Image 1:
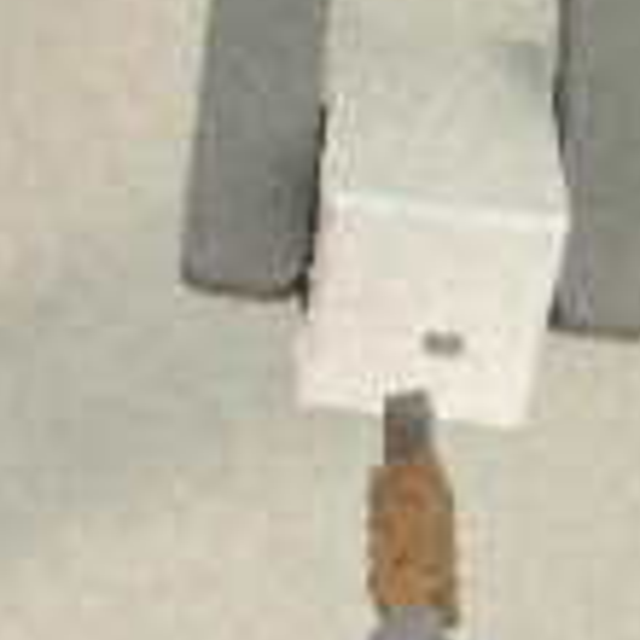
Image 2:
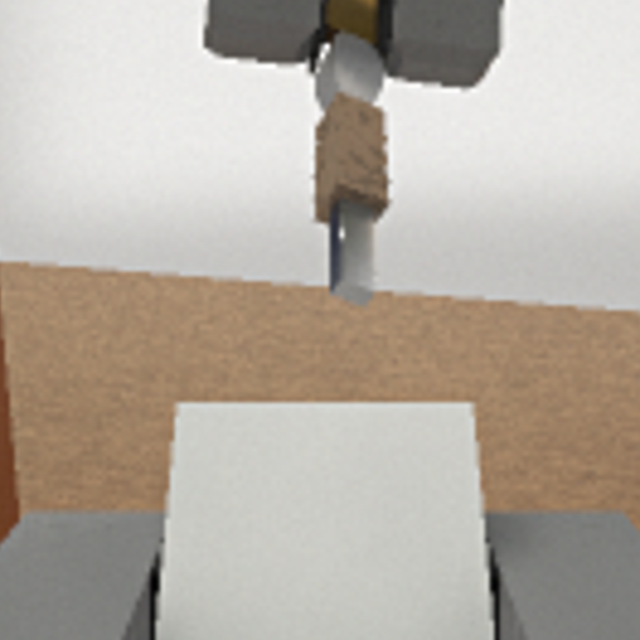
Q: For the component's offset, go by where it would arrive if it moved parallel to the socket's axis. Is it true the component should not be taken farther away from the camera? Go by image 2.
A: No
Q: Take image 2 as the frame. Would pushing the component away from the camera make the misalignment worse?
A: No
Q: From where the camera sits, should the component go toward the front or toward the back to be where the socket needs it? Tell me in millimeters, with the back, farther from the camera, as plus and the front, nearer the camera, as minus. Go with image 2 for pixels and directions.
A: +7.9 mm
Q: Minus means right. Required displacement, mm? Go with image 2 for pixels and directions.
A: 5.2 mm
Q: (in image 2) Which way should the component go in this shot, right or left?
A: It should go left.
